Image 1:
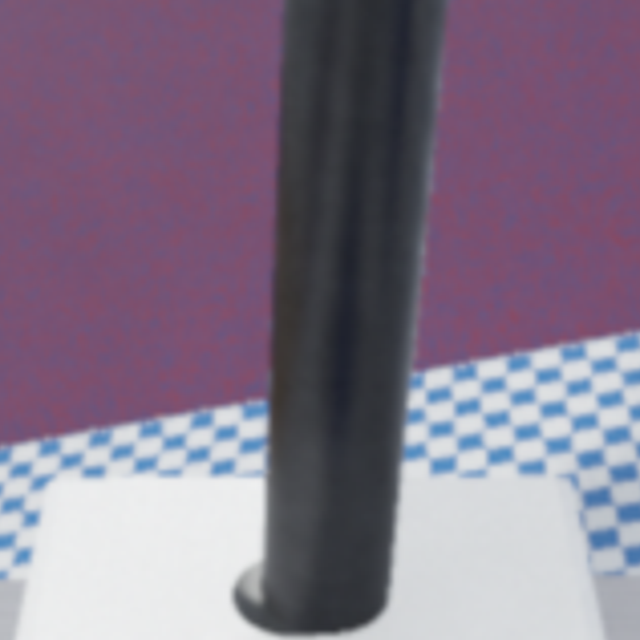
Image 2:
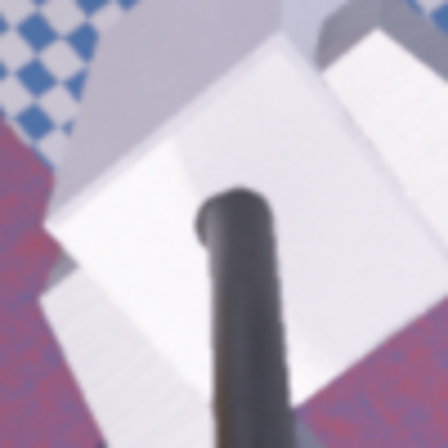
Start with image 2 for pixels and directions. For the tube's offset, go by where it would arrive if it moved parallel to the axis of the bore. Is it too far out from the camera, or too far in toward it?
Too far in toward the camera, 0.9 mm.

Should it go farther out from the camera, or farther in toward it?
Farther out from the camera, 0.9 mm.

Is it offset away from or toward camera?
Toward

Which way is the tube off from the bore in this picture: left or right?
right

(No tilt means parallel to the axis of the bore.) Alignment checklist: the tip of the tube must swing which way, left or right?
right
